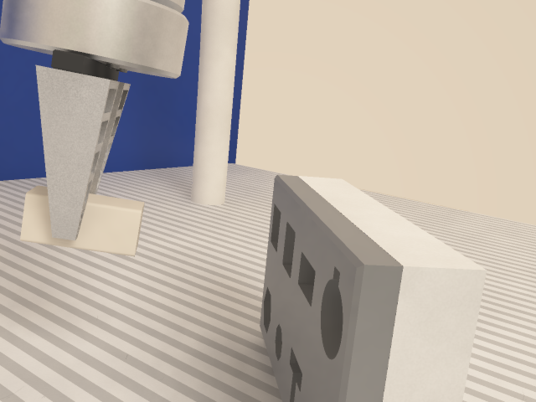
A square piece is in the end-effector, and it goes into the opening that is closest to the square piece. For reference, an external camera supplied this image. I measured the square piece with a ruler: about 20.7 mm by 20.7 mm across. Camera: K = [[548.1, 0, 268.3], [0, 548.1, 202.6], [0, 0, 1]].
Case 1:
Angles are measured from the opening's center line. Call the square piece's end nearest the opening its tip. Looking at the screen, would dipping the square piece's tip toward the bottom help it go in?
No
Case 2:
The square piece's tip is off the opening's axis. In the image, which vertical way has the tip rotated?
Down
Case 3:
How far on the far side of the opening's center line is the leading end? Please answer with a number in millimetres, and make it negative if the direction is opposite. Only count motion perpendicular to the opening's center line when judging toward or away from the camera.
+8
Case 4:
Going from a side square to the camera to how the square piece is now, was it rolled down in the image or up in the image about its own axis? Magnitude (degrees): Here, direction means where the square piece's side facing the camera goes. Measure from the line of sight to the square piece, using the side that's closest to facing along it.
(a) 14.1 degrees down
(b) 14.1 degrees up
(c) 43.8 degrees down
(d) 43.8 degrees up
a
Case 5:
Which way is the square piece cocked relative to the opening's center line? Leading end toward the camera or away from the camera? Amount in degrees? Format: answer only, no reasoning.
Away, 2.0 degrees
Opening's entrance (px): (288, 249)
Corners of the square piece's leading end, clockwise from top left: (144, 201), (137, 244), (134, 257), (141, 210)
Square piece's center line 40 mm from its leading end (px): (45, 214)
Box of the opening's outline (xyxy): [282, 220, 295, 279]
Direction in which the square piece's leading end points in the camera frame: [0.97, 0.16, 0.19]
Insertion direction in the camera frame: [0.98, 0.06, 0.16]
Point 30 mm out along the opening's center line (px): (222, 245)
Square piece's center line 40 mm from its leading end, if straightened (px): (45, 223)
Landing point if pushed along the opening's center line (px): (285, 236)
